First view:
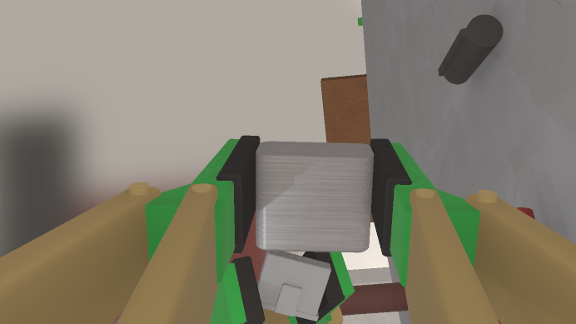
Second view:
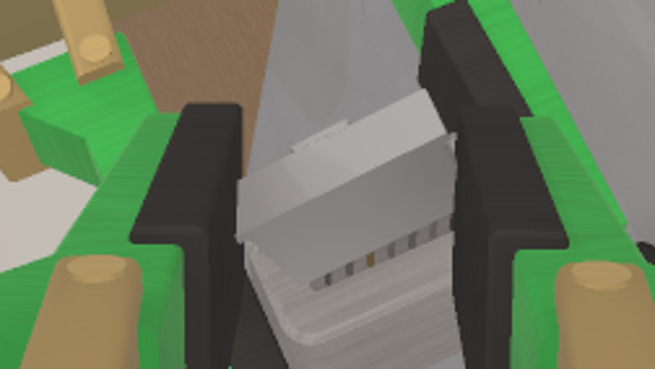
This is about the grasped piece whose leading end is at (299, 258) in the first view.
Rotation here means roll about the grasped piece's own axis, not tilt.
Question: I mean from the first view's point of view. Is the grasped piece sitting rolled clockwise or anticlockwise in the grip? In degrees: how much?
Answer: Clockwise, 22°
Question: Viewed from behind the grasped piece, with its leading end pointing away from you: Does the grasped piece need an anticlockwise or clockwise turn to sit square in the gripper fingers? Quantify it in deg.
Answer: Clockwise, 22°
